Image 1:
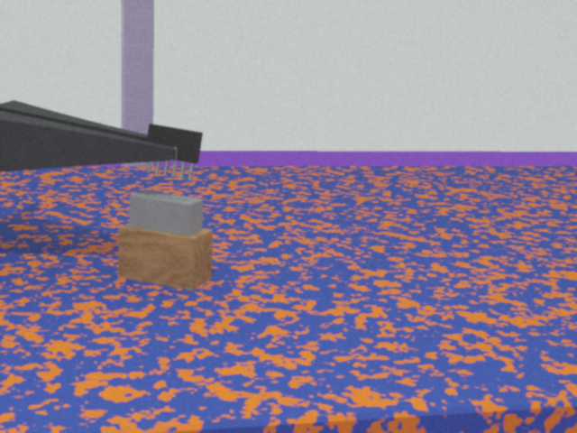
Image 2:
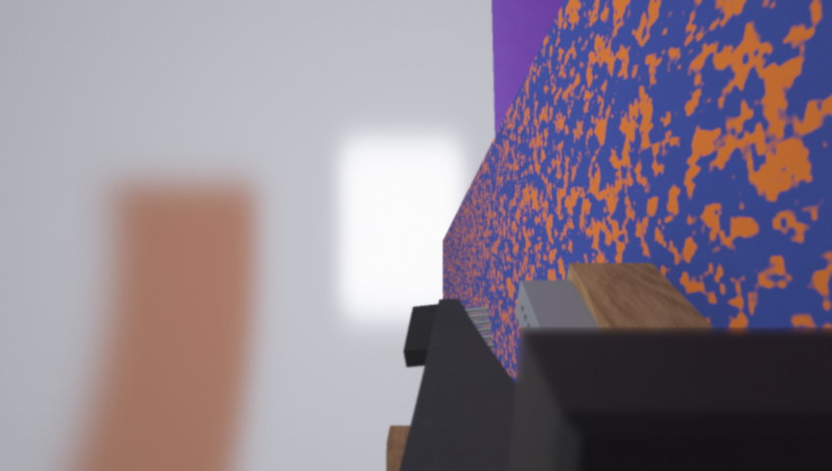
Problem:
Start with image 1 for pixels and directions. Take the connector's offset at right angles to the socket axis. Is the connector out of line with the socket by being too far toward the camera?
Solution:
Yes

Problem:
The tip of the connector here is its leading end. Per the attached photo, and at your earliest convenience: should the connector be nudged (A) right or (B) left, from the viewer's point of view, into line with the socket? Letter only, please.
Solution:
B

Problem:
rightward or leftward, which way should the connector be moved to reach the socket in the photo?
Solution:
leftward

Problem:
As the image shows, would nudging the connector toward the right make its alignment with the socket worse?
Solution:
Yes

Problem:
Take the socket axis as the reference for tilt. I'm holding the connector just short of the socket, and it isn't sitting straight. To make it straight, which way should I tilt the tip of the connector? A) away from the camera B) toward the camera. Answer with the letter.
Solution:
A

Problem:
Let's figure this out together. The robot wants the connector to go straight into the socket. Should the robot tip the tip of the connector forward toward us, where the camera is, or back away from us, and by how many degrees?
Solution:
Back away from us, 7 degrees.

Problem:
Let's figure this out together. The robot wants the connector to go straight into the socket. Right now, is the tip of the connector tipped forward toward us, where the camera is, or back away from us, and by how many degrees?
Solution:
Forward toward us, 7 degrees.

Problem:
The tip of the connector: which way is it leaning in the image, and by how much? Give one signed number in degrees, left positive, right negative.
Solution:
8°

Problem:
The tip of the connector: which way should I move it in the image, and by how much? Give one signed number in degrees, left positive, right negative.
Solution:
-8°

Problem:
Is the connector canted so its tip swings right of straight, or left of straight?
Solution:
Left
